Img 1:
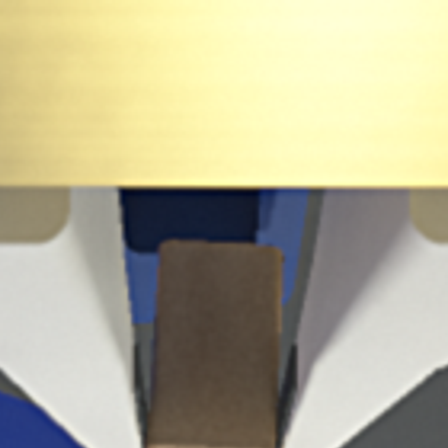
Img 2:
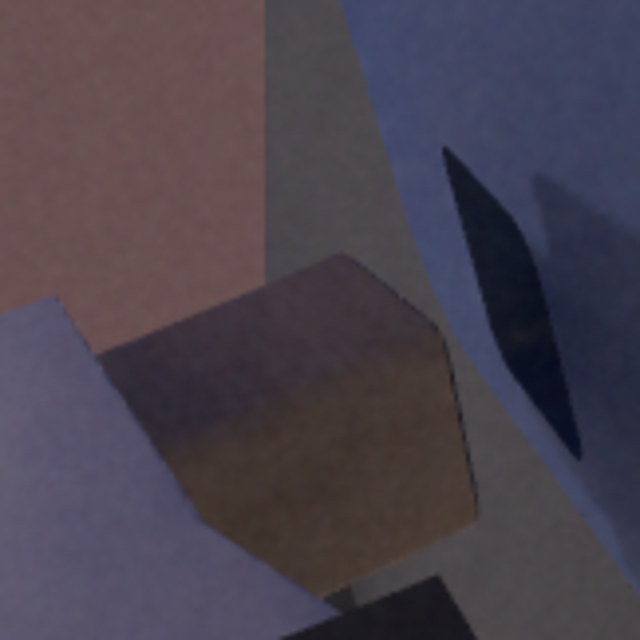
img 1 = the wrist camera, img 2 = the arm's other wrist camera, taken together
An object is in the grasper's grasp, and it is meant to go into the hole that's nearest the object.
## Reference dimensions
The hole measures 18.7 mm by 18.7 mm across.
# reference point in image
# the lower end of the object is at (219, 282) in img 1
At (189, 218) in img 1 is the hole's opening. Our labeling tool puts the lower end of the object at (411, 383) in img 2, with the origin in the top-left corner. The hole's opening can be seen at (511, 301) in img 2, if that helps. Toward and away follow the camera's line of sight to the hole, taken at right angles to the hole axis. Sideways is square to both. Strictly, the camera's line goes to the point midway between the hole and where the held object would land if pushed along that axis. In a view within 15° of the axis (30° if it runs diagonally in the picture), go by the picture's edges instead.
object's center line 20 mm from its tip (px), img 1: (212, 419)
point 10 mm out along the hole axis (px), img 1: (189, 293)
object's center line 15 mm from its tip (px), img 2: (209, 474)
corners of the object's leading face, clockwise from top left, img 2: (342, 249), (445, 331), (482, 523), (383, 427)
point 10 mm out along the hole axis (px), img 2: (371, 359)
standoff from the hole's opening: 7.6 mm
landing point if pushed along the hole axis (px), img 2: (515, 339)
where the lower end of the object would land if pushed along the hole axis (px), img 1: (219, 225)

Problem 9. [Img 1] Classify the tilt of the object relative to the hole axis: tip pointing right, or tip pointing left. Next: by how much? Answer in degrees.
right, 3.1°

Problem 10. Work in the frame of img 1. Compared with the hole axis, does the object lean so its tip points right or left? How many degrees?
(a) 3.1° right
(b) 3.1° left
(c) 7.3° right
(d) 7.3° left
a

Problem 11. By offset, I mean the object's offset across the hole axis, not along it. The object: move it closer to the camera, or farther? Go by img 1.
Closer

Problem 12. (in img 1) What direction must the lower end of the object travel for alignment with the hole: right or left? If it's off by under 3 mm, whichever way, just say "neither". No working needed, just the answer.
left

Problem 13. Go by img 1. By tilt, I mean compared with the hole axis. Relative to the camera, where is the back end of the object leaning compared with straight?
Toward the camera

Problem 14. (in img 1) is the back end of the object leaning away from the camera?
no

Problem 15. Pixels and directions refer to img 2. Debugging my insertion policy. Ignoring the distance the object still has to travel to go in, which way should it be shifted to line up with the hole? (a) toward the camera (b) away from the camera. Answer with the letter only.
a

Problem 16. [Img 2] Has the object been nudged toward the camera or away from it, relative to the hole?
Away from it
